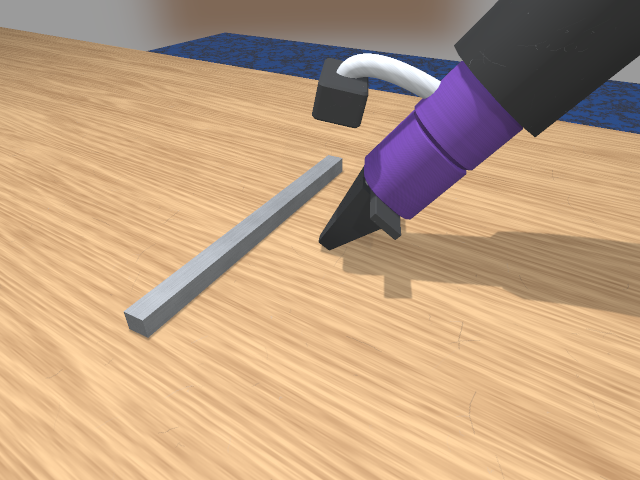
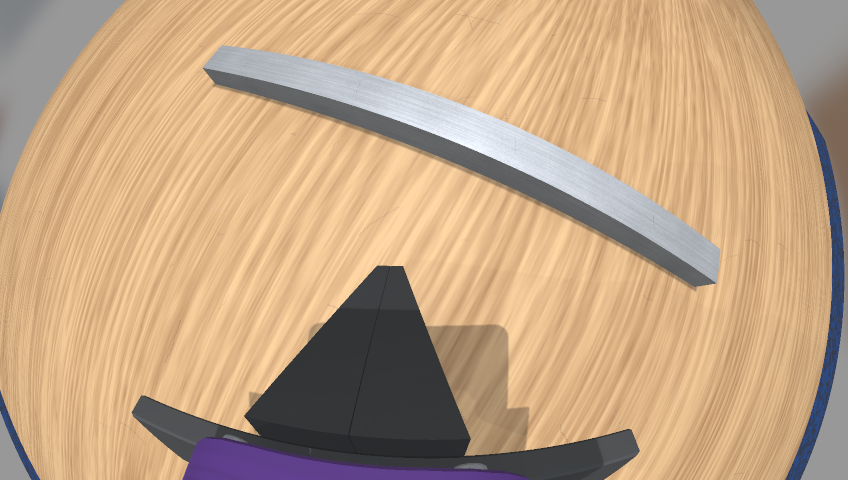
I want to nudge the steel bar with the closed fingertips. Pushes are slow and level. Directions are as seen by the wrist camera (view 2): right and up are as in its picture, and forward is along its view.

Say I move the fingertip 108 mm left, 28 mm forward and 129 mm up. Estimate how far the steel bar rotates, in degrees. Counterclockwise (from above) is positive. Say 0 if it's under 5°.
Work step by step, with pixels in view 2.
The push goes from (391, 278) to (224, 43).
In view 2, it goes mostly up.
The center of mass is at (452, 131). Projected to the push's height, it's at (451, 135).
The push's line passes left of the center of mass.
Pushing up, left of the center of mass, turns it clockwise.
Answer: -7

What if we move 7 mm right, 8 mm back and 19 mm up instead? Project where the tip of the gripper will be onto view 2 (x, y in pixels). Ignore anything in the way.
(411, 219)

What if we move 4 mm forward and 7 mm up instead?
(392, 256)
